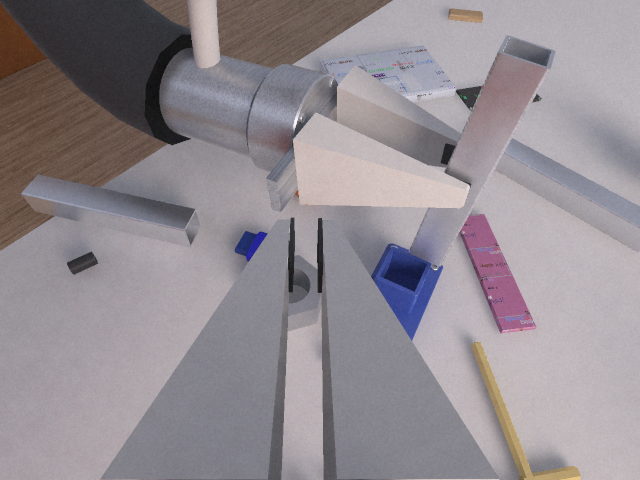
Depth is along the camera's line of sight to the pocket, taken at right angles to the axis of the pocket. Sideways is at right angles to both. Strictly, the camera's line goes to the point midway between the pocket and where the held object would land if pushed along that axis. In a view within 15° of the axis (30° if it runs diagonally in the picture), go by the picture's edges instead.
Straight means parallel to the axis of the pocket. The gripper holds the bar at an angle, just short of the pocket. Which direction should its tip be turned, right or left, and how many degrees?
Right, 4 degrees
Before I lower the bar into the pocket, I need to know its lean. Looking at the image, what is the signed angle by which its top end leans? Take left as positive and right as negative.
-4°
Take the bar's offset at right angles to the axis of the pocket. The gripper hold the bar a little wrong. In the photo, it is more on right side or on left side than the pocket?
Right side
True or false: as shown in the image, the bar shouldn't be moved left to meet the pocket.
False
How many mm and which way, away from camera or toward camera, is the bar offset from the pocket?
16 mm away from the camera.
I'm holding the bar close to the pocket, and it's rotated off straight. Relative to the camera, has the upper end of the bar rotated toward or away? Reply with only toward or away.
away
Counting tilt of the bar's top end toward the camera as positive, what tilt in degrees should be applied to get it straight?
7°
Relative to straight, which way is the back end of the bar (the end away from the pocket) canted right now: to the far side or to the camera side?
Far side
